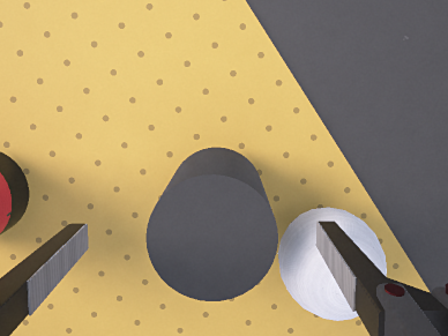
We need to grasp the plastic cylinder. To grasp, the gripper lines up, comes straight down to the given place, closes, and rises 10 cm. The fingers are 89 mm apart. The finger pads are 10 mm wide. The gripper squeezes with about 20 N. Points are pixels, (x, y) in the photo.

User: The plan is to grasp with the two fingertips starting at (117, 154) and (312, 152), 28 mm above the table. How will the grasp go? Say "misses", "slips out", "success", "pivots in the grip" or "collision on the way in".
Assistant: slips out
